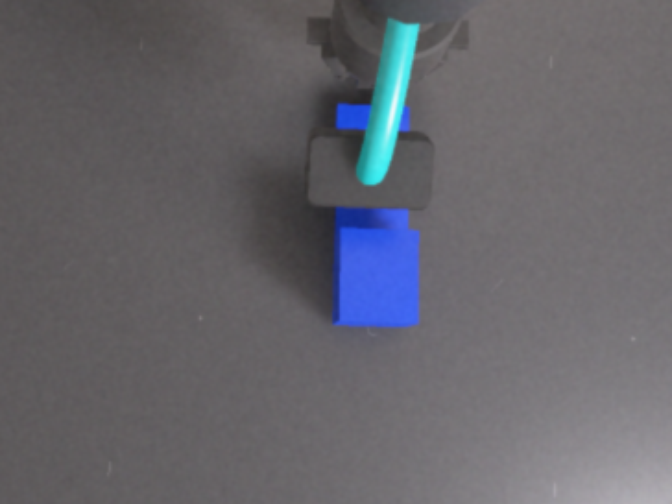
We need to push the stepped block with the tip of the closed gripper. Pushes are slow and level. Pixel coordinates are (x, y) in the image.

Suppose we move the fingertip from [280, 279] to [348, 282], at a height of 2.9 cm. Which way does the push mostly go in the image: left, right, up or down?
right

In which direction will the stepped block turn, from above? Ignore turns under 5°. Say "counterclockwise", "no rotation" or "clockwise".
counterclockwise
